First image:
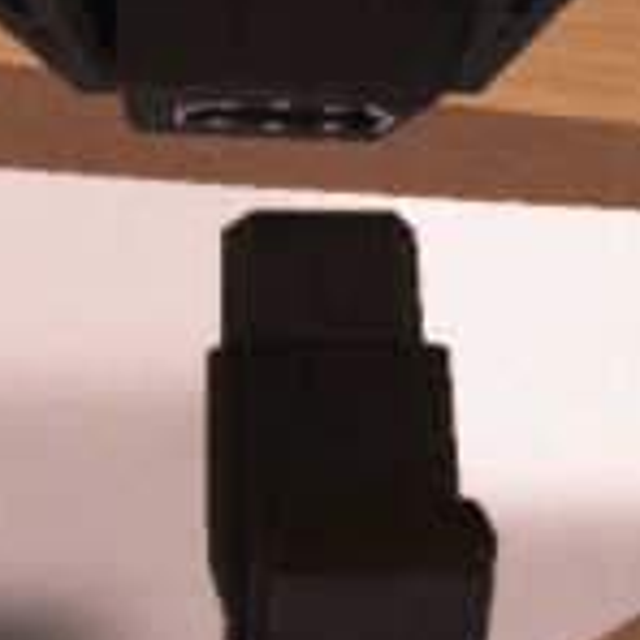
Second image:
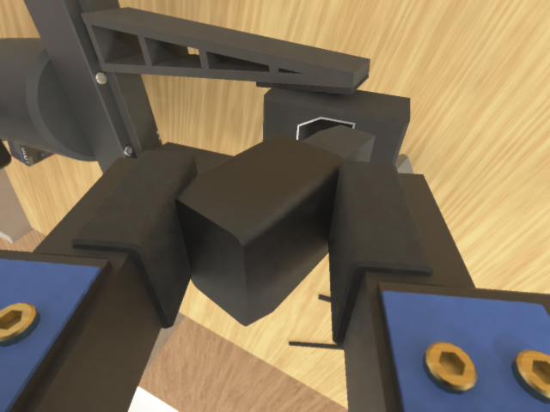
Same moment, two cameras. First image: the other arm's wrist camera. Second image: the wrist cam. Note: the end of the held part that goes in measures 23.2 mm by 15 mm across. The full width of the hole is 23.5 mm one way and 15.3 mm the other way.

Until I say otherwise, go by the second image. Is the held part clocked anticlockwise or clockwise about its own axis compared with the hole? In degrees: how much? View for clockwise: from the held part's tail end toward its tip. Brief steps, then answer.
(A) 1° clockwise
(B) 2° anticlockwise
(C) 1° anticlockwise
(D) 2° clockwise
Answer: Across its tip, its midline runs from x=316, y=158 to x=366, y=177
Matched to the hole, that would run from x=316, y=157 to x=365, y=178
So it's rolled about 2° anticlockwise
=> B
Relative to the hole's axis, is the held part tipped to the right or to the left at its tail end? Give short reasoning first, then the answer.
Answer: Tip at x=340, y=167
30 mm back along its center line: x=266, y=224
If it were straight, that would be at x=313, y=245
The difference has a component of 51.7 px to the left
At about 5.02 px/mm, that's 51.7 / 5.02 = 10.3 mm
Its tail end leans asin(10.3 / 30) = 20° that way, so its tip points to the right
=> Left
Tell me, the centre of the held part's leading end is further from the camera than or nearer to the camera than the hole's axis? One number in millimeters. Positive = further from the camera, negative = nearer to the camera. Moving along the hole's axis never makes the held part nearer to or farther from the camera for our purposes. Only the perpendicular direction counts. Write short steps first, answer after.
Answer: The second image: tip at x=340, y=167, hole at x=320, y=155
The first image: tip at x=318, y=232, hole at x=285, y=116
Let g be the gap along the axis, d the offset away from the second image's camera, and s the offset to the right in the second image
s ≈ 6.4 mm
In the second image it looks 0.9 mm out along the axis: 0.51 g + 0.86 d - 0.05 s = 0.9
In the first image it looks 13.8 mm out along the axis: 0.99 g - 0.04 d + 0.14 s = 13.8
Solving: g = 12.8 mm, d = -6.2 mm
=> -6.2
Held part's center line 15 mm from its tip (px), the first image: x=323, y=353
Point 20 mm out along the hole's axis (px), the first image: x=281, y=292
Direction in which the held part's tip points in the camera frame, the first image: [-0.03, -0.88, 0.47]
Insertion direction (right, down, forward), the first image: [0.02, -0.99, 0.14]
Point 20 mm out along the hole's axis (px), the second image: x=304, y=191
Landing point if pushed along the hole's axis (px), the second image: x=347, y=145
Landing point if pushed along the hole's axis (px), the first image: x=321, y=126
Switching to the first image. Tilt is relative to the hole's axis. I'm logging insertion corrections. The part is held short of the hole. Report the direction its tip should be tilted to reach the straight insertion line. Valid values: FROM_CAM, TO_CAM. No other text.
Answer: TO_CAM
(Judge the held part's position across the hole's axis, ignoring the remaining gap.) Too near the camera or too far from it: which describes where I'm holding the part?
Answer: Too far from it.
